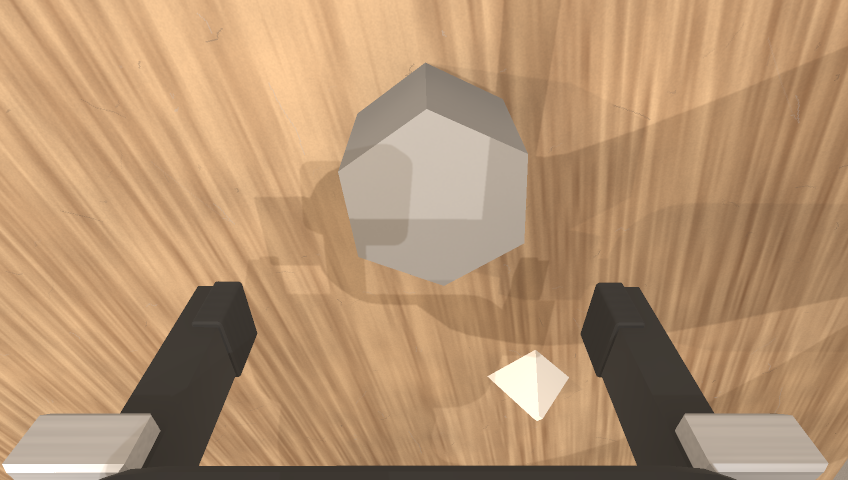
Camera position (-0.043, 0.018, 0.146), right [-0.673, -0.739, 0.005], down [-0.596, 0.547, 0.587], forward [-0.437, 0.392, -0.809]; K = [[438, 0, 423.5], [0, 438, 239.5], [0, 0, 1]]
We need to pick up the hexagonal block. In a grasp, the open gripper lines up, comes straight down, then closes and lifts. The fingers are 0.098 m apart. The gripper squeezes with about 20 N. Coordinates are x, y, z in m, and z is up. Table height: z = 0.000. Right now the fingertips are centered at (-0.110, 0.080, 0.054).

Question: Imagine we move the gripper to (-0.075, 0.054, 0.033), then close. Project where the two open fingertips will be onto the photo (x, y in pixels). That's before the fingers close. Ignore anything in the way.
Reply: (222, 139) and (581, 141)

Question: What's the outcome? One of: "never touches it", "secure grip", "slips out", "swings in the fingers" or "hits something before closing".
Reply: secure grip
